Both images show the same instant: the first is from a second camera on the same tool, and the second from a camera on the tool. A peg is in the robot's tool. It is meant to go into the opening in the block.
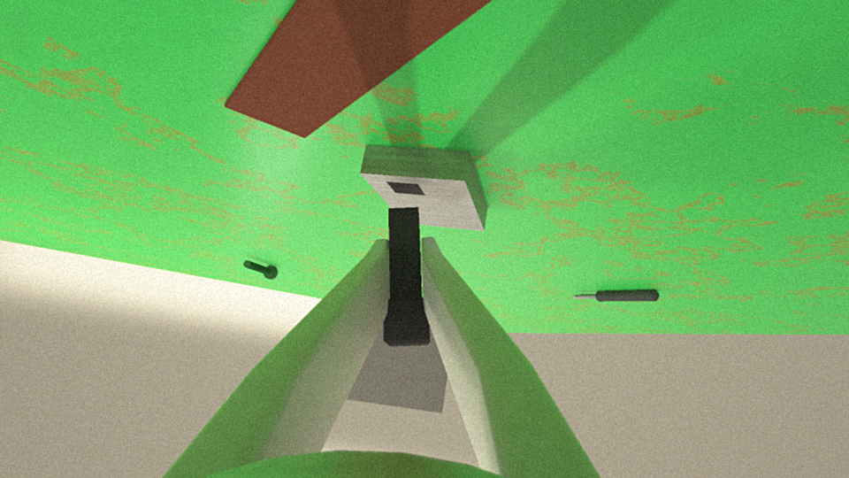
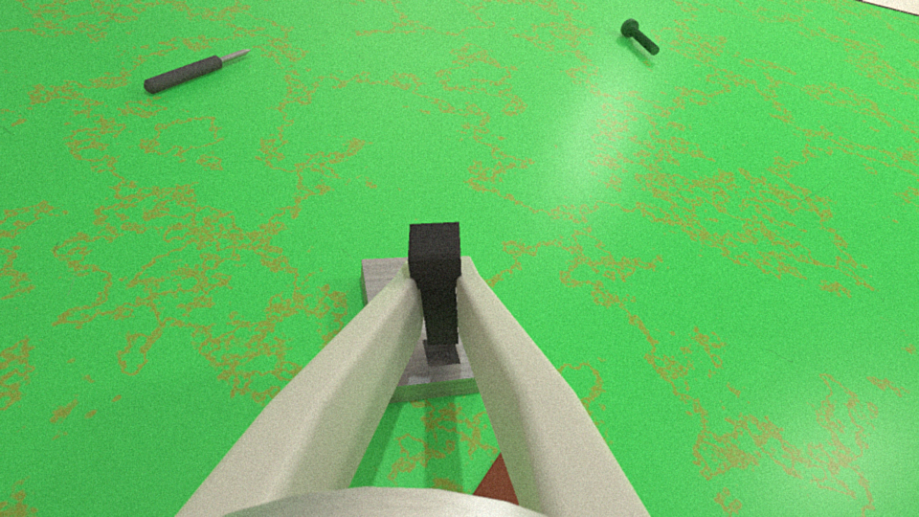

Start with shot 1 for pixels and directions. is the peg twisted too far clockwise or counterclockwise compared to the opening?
clockwise
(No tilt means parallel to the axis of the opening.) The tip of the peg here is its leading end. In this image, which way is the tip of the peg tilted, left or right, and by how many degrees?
Left, 11 degrees
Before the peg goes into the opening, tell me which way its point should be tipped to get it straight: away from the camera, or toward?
Toward
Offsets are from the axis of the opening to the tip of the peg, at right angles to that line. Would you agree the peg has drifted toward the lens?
No
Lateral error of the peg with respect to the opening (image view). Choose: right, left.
Right
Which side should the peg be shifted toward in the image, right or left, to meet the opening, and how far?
Left, 0.7 mm
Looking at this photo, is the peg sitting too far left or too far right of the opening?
It's sitting too far right.
